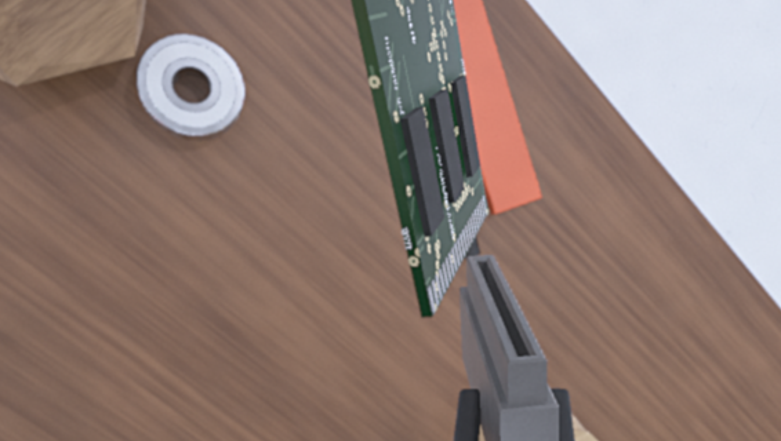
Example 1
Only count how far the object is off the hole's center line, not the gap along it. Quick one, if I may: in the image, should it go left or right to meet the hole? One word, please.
right
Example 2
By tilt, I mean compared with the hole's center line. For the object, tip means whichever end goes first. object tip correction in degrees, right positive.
-8
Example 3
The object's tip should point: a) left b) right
a
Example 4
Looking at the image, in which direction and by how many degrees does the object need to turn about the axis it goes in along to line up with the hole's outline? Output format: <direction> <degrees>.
counterclockwise 19
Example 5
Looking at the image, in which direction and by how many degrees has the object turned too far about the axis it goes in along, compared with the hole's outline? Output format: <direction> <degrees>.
clockwise 19
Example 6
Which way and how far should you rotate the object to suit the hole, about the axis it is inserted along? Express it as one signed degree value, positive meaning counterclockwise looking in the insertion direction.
+19°
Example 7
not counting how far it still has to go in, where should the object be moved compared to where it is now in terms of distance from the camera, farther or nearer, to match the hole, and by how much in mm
farther, 6.7 mm
